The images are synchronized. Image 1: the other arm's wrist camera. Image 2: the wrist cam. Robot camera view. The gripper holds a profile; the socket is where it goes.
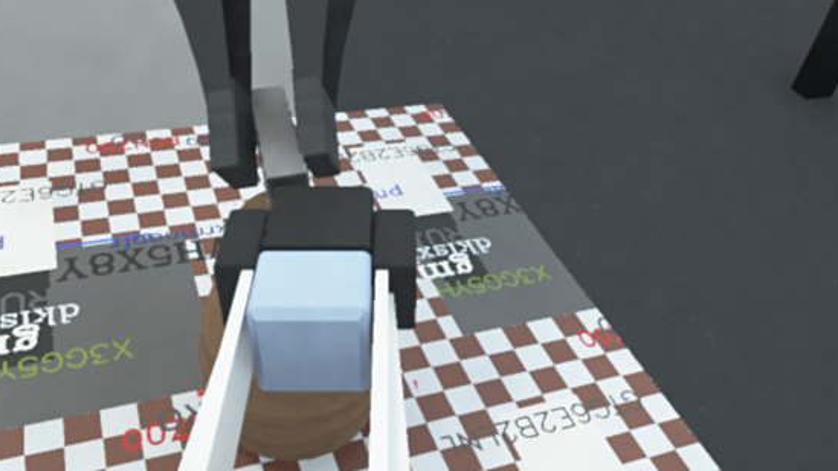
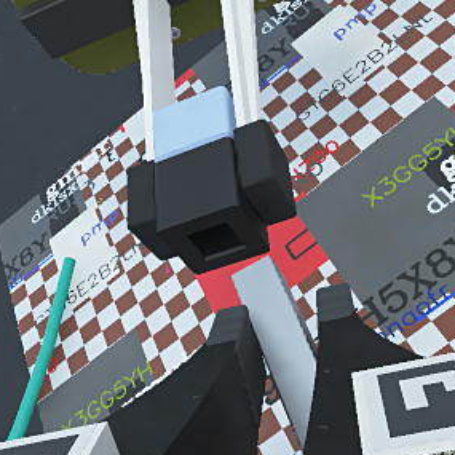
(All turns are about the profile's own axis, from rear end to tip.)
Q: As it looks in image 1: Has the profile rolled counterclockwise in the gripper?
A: No

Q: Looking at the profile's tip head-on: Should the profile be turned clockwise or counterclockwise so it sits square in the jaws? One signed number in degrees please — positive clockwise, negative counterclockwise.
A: -9
